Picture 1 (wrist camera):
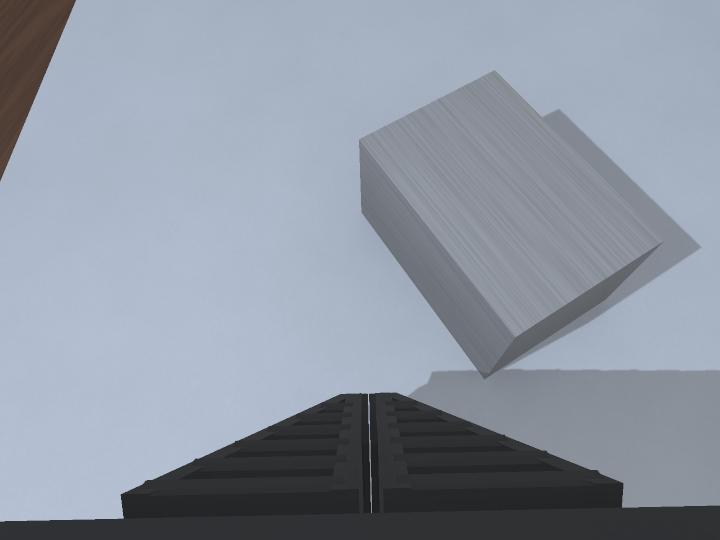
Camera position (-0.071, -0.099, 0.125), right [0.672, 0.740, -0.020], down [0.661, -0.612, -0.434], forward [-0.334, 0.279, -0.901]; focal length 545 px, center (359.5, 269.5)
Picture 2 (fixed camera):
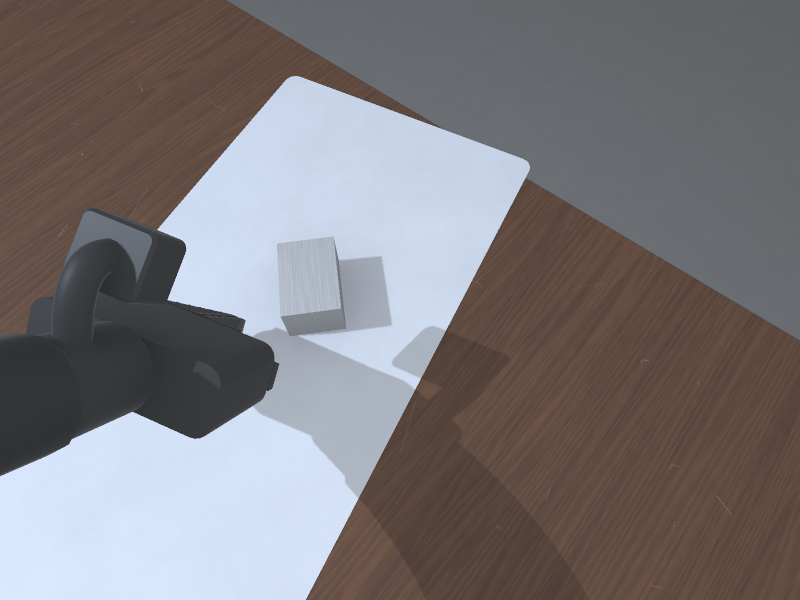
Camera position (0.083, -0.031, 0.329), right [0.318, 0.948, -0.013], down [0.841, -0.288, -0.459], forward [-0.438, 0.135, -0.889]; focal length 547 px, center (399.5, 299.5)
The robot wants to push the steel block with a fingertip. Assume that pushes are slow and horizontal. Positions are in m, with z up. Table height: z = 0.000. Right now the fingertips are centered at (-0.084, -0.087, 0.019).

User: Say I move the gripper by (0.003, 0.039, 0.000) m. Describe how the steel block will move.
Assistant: It slides, and turns counterclockwise by about 25° (seen from above).

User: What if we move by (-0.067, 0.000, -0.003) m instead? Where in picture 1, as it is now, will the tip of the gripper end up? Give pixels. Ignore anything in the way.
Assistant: (175, 213)
